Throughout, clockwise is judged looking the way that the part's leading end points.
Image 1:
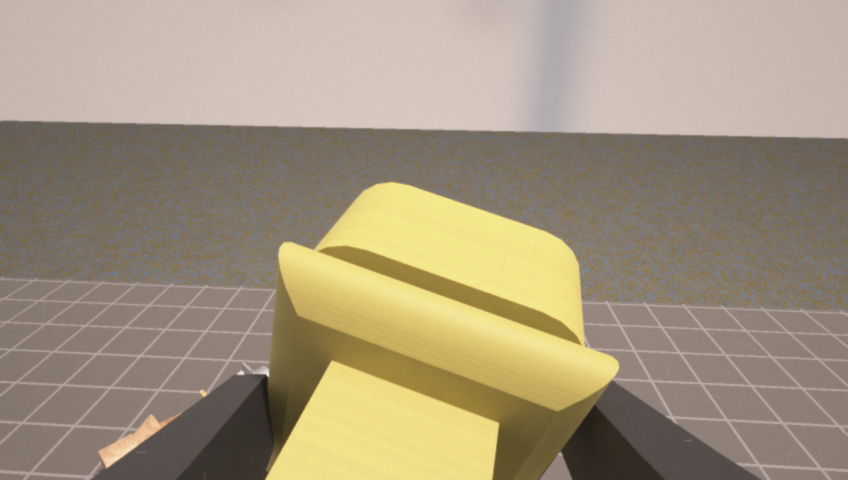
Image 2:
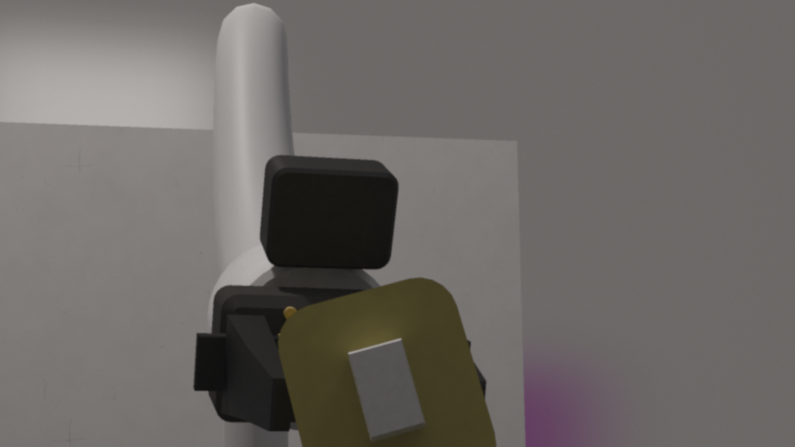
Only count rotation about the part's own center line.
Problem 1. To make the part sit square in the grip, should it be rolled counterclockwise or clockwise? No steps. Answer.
counterclockwise
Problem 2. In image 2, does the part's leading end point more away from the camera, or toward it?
toward
